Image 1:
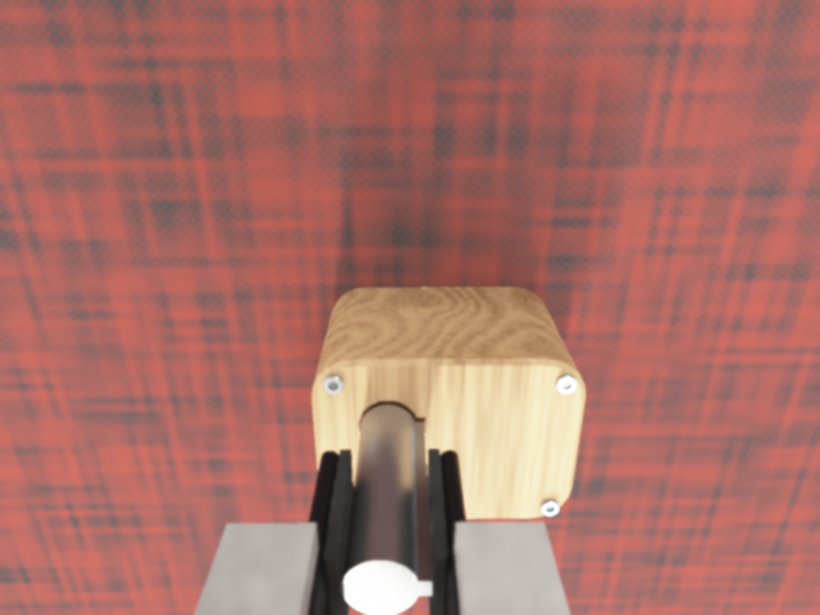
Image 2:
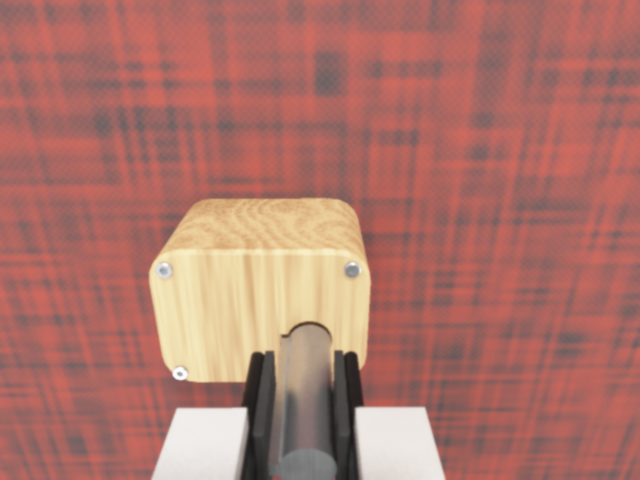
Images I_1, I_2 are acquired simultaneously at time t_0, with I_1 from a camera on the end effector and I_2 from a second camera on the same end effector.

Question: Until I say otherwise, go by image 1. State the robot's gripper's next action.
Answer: It's lined up and straight, so push it straight in.

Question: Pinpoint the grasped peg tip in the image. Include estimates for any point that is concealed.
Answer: (388, 428)

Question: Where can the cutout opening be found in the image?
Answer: (388, 425)

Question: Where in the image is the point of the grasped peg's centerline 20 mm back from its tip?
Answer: (385, 487)

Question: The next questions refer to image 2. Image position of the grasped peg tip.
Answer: (309, 342)

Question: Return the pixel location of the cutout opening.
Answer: (309, 340)

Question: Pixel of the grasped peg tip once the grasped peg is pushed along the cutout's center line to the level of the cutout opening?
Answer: (309, 340)

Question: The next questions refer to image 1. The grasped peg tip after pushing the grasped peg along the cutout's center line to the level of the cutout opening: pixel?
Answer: (388, 425)
